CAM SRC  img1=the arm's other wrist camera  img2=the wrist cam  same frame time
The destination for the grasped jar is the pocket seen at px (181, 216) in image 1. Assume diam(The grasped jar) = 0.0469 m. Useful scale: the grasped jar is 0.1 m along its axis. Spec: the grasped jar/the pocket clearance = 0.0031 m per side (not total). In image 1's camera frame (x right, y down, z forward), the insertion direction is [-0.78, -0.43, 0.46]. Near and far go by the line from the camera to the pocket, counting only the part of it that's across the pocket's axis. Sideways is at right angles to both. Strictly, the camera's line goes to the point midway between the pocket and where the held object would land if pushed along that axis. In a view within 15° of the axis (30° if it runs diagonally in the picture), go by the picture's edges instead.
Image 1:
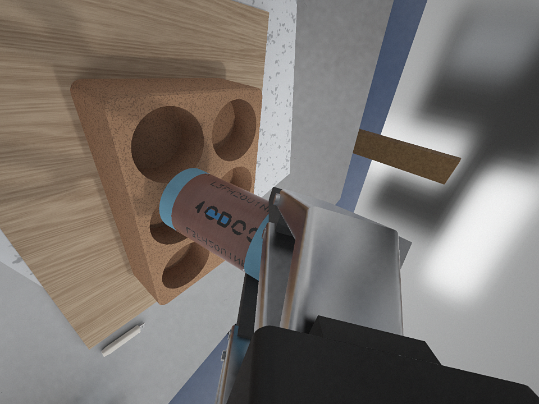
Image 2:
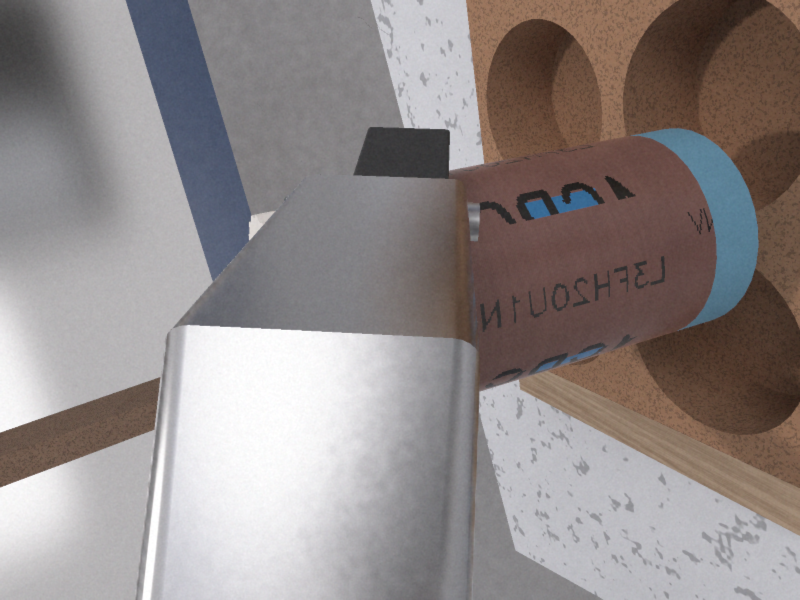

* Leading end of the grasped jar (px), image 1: [184, 197]
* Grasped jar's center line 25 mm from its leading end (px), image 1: [210, 210]
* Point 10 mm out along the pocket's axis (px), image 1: [188, 222]
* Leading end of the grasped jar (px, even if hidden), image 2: [684, 225]
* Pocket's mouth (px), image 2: [708, 109]
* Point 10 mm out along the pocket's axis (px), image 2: [679, 117]
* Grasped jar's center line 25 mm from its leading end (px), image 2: [598, 247]
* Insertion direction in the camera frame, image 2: [0.85, -0.30, 0.43]
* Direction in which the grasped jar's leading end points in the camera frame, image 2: [0.92, -0.23, 0.31]
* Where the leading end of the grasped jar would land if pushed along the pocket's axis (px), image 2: [713, 214]
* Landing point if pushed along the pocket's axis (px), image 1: [176, 191]

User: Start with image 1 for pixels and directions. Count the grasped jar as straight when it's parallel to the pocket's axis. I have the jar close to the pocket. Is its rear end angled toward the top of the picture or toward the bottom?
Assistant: Top

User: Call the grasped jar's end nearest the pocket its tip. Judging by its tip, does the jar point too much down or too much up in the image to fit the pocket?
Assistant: down

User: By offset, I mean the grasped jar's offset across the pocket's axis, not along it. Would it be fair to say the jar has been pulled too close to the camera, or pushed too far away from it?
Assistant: pulled

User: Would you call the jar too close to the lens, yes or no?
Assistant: Yes

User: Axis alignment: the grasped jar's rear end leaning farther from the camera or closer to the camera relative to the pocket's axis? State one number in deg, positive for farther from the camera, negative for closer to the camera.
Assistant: +6

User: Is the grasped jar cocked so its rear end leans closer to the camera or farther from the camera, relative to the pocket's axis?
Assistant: Farther

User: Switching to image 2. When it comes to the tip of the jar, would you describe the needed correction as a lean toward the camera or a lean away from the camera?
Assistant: Away

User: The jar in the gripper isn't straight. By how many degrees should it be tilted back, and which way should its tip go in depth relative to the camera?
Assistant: 7°, tip away from the camera

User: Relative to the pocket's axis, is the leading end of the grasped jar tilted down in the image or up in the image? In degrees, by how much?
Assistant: 5° down

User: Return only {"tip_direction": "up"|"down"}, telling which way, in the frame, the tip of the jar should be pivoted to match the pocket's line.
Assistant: {"tip_direction": "up"}
